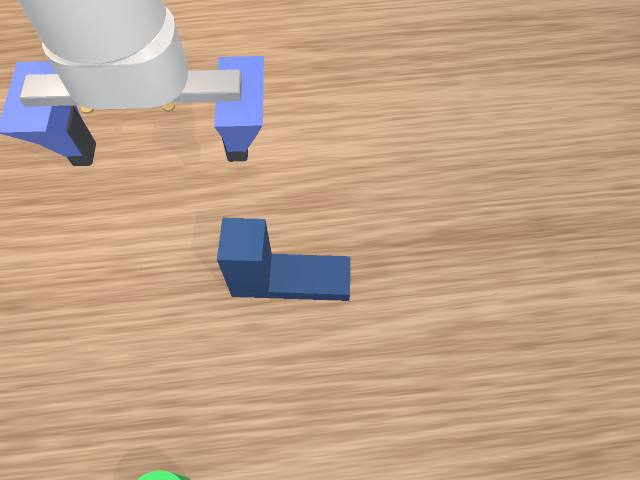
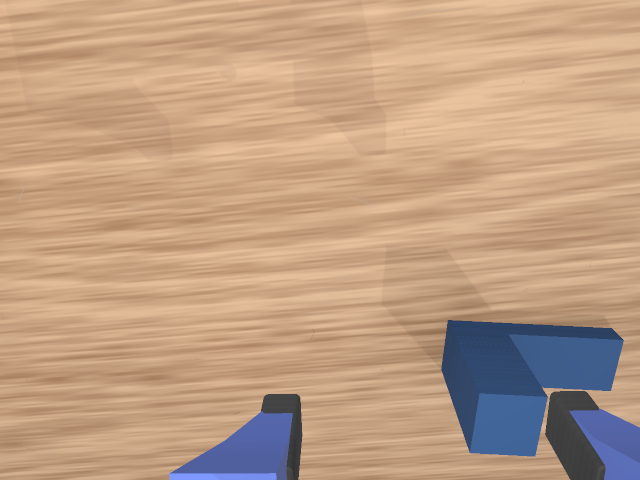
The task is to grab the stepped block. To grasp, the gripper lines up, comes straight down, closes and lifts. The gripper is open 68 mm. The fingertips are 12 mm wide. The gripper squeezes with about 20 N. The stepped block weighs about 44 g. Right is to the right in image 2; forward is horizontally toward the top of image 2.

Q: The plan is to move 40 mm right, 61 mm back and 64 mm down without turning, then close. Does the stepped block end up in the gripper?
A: No

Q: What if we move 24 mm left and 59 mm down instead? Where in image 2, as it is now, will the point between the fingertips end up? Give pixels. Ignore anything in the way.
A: [336, 316]

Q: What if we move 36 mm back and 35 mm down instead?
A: [401, 436]
